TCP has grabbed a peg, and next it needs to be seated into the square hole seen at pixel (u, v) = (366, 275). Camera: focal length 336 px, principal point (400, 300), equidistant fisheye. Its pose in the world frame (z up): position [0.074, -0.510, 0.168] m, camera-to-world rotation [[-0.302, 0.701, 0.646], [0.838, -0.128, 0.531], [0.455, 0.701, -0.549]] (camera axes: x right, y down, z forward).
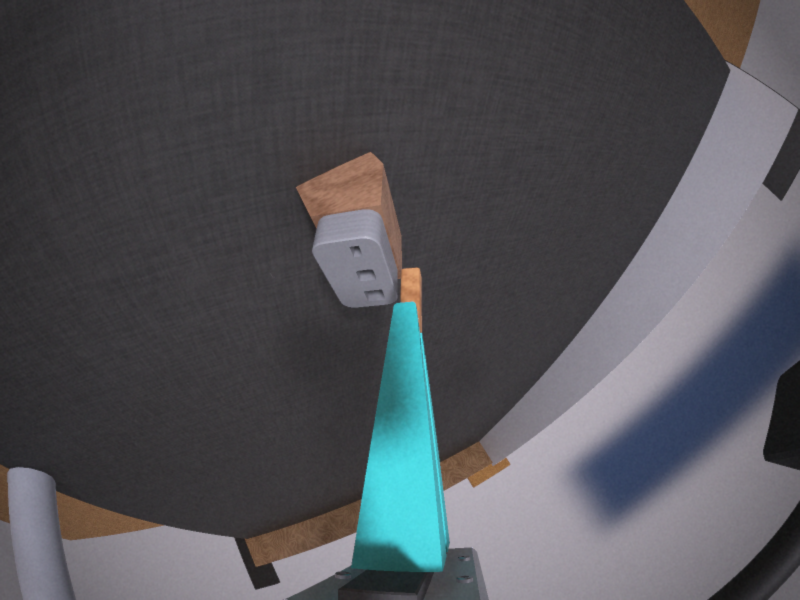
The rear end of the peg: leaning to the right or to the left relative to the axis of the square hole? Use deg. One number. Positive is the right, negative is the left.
-2
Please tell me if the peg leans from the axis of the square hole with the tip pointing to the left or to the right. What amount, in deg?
Right, 2°
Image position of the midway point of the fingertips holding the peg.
(407, 311)
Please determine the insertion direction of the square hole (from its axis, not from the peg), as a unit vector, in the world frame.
[-0.24, 0.39, -0.89]
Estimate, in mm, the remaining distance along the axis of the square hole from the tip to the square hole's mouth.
7.5 mm
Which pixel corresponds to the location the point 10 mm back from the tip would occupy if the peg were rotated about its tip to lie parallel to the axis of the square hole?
(411, 290)
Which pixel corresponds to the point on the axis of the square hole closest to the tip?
(365, 287)
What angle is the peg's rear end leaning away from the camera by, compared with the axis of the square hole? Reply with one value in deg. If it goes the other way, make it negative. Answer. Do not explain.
1
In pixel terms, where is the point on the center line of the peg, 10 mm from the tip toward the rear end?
(411, 291)
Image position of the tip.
(411, 273)
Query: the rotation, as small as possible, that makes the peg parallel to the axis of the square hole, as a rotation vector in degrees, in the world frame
[-1, -2, 0]
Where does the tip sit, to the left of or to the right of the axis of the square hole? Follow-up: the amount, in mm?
Right, 21.7 mm
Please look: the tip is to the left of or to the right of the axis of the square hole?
Right
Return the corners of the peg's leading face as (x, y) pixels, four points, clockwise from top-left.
(401, 268), (418, 267), (420, 277), (404, 278)
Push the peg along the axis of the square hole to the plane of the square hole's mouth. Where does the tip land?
(411, 260)
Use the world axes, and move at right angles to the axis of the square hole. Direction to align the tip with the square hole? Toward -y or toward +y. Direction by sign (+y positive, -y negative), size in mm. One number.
-14.3
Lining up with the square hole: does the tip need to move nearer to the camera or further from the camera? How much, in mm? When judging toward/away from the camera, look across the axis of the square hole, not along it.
Further, 12.5 mm
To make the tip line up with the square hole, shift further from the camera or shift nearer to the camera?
Further
